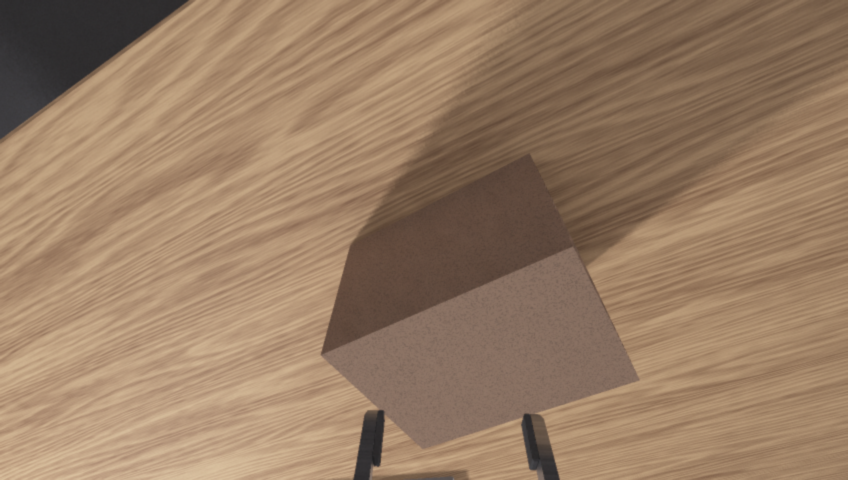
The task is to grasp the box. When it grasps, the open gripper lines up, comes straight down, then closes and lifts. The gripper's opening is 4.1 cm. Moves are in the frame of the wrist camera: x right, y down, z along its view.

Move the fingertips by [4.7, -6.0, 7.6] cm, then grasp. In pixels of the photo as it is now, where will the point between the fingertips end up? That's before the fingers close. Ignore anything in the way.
[542, 225]

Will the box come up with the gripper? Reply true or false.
false
